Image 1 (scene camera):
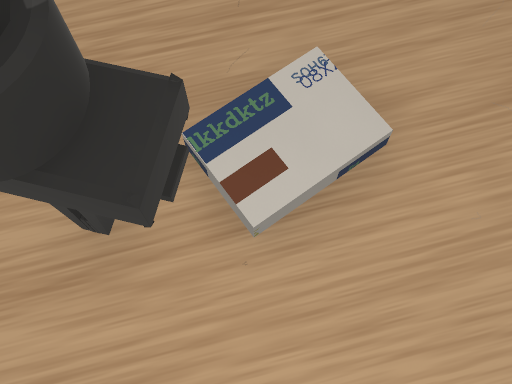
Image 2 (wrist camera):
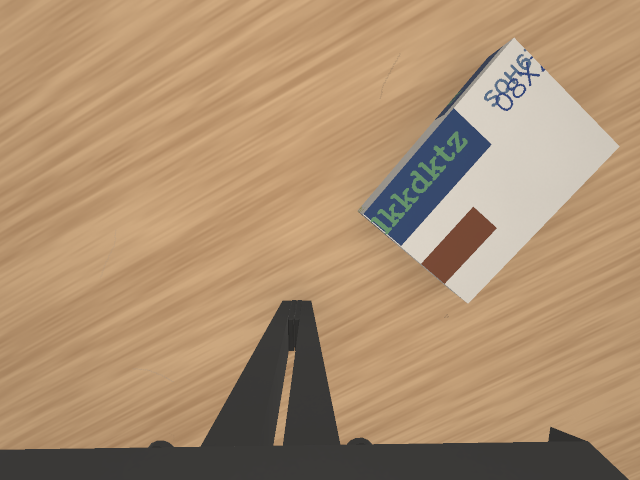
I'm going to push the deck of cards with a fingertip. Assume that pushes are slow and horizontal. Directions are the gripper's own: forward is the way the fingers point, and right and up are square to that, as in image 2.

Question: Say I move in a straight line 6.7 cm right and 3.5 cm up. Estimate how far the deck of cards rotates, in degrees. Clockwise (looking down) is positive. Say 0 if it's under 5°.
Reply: -12
